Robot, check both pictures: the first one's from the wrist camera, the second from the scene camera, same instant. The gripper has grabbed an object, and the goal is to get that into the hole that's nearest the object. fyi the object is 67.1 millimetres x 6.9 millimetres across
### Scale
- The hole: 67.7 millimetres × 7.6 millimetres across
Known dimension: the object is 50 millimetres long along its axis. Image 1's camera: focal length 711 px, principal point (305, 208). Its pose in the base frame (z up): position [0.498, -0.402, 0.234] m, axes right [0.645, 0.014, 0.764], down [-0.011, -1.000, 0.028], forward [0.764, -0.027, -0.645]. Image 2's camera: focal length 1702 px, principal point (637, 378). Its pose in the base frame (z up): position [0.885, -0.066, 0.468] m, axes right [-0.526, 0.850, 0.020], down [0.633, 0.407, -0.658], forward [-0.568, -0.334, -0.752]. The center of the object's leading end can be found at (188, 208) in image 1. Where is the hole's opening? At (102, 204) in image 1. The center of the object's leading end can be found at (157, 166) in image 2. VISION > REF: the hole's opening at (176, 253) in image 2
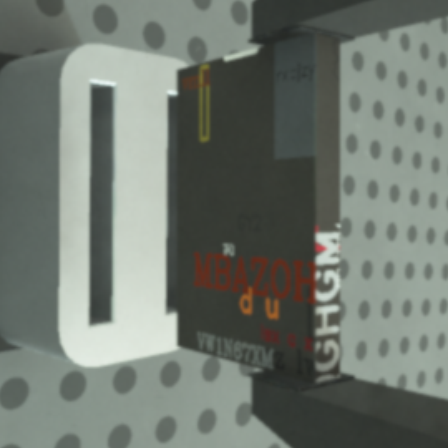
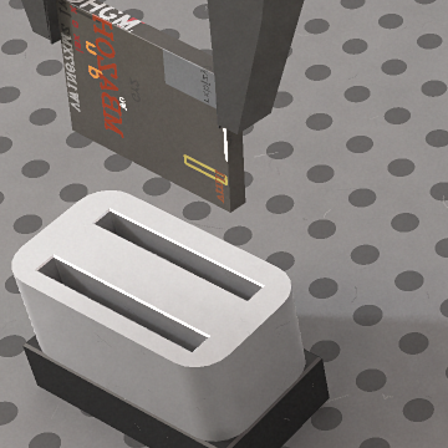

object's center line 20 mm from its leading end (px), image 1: (236, 208)
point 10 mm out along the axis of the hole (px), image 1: (124, 205)
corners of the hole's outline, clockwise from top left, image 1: (91, 81), (115, 85), (113, 321), (90, 325)
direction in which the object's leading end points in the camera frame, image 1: [-0.67, 0.00, 0.75]
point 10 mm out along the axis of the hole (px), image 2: (171, 232)
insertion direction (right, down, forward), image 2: [-0.02, 0.66, 0.75]
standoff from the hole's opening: 38.2 mm
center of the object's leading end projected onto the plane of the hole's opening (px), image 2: (179, 251)
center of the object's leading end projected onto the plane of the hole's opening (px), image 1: (98, 204)
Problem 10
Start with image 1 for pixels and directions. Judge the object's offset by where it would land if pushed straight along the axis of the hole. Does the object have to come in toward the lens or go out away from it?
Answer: out
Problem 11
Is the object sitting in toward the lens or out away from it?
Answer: in
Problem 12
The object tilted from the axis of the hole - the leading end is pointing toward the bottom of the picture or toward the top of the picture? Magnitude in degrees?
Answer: 1.3° down
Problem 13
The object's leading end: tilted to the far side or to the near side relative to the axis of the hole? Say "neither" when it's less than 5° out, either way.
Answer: far side
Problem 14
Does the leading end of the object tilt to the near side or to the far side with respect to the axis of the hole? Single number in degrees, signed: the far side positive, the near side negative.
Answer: 8.1
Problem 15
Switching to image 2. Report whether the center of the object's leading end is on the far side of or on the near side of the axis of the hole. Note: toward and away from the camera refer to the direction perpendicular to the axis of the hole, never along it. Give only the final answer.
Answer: far side
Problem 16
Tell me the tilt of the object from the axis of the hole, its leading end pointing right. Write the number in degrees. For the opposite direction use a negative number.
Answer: -7.4
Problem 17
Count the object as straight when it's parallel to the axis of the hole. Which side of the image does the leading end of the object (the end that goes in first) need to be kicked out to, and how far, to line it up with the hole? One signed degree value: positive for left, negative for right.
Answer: -7.4°
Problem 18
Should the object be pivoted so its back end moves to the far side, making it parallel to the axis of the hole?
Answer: no
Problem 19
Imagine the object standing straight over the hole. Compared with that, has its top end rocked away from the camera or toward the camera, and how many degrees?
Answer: Away from the camera, 3.7 degrees.
